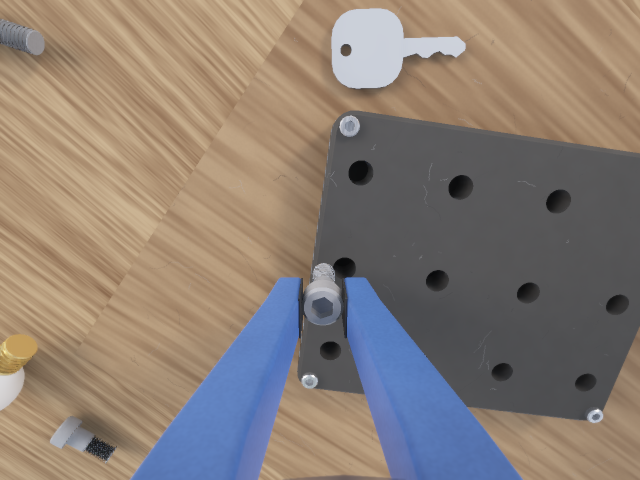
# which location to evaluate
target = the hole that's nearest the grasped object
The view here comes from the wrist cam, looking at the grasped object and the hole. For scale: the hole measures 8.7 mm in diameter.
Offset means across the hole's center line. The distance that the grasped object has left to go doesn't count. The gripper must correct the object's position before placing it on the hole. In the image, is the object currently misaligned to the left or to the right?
To the left
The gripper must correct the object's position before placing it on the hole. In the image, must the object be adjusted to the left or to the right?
To the right
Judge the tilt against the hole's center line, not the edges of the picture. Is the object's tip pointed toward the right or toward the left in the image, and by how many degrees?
Toward the right, 2°
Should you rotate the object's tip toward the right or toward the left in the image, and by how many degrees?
Toward the left, 2°
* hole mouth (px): (344, 268)
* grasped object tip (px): (323, 272)
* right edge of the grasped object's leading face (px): (334, 271)
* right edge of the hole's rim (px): (356, 267)
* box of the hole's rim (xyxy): [332, 257, 356, 279]
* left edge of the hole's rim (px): (333, 269)
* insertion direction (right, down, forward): [0.00, -0.27, 0.96]
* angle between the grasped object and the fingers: 2°
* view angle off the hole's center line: 21°
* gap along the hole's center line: 4.0 mm
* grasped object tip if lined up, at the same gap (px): (345, 272)
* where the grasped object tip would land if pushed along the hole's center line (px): (323, 269)
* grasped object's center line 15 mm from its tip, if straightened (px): (324, 289)
